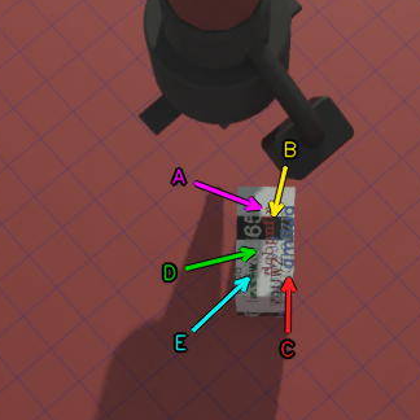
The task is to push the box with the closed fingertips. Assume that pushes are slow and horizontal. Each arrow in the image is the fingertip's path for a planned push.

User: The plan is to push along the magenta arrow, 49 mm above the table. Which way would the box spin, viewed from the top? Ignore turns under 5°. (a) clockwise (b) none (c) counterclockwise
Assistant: a
